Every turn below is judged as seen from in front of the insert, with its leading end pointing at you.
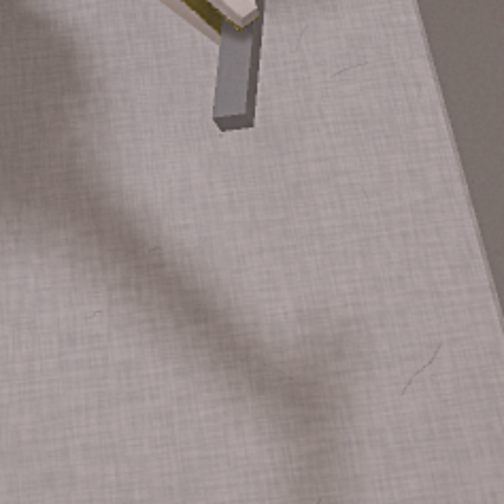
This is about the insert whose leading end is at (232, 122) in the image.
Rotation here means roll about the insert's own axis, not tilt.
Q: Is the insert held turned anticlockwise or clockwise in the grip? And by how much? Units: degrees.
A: 18° anticlockwise
